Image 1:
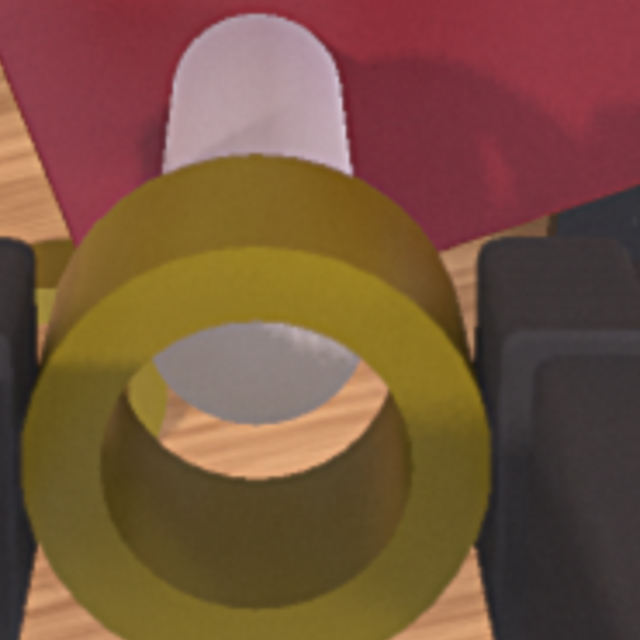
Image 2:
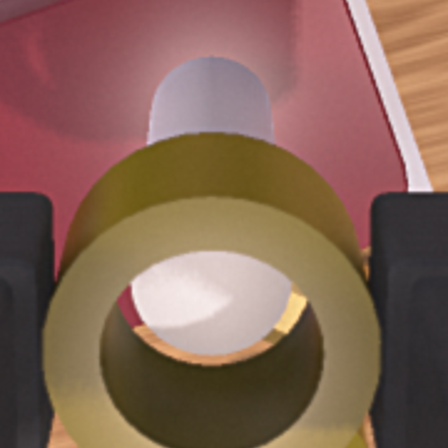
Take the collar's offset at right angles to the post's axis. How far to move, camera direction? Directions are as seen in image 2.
2 mm away from the camera.
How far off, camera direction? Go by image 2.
2 mm too close to the camera.
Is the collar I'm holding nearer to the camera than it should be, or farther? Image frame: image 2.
It's nearer than it should be.
